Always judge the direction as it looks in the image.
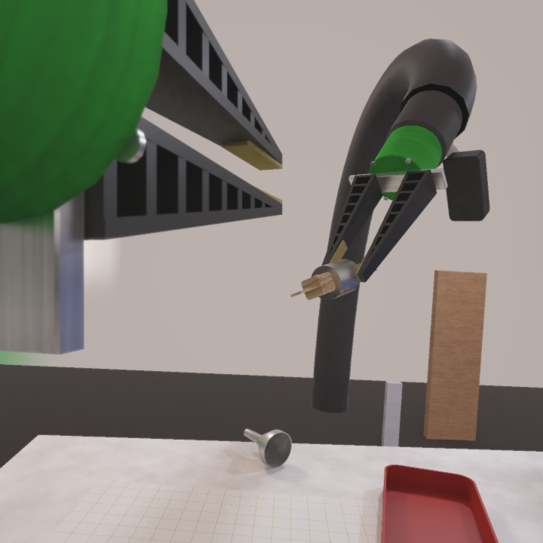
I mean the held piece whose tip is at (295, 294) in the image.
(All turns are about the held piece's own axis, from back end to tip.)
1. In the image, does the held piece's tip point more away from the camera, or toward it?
toward
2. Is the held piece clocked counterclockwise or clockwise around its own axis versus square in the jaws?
counterclockwise
